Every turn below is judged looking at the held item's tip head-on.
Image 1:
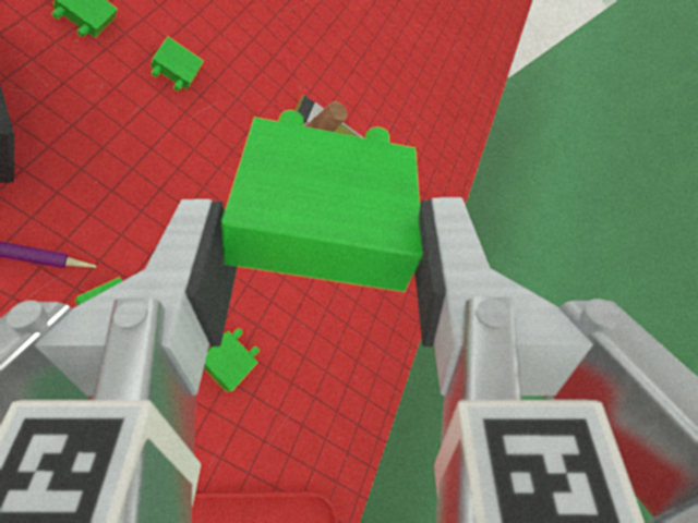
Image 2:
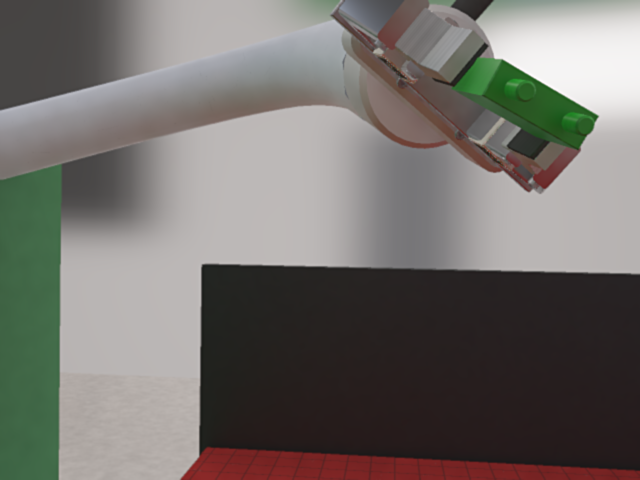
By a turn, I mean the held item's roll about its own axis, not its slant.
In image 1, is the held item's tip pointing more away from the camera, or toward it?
away

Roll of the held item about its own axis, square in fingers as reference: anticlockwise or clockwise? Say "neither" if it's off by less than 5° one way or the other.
anticlockwise
